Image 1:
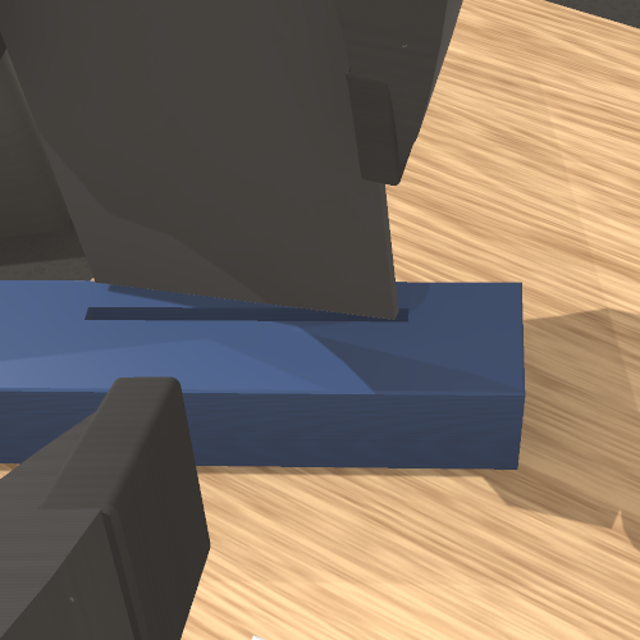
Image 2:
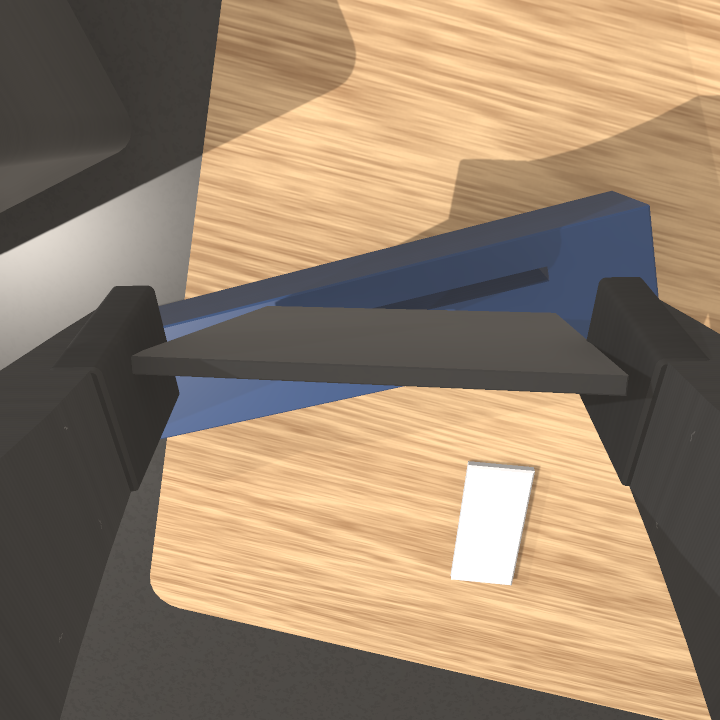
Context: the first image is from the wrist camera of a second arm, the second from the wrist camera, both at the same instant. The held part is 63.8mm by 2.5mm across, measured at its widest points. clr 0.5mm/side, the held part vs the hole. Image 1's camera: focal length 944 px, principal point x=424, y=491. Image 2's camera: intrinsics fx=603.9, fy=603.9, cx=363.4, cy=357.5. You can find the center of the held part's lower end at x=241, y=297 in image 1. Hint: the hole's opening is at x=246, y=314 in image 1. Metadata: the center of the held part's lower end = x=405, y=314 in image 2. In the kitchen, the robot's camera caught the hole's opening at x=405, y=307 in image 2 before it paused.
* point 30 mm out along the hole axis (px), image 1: x=213, y=194
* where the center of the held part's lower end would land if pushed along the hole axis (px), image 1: x=246, y=314
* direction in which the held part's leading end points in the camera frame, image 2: [0.16, -0.20, 0.97]
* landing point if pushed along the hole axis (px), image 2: x=405, y=308
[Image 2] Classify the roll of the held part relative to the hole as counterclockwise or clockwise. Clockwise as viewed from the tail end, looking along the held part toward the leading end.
clockwise
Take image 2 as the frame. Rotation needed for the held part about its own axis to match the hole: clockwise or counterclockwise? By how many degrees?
counterclockwise, 14°
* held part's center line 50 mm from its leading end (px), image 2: x=372, y=359
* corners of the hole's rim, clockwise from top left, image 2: x=270, y=332, x=547, y=266, x=549, y=281, x=275, y=345
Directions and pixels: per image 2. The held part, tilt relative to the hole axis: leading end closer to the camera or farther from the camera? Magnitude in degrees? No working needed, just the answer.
farther, 11°
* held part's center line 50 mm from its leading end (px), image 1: x=174, y=30
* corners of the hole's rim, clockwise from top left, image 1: x=88, y=307, x=408, y=308, x=408, y=321, x=84, y=319
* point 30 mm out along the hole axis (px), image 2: x=405, y=356
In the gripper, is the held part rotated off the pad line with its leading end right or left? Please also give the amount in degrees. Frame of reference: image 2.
right, 8°
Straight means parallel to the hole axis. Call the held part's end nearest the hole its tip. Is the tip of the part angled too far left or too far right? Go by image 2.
Too far right
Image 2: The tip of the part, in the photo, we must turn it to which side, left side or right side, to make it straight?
left
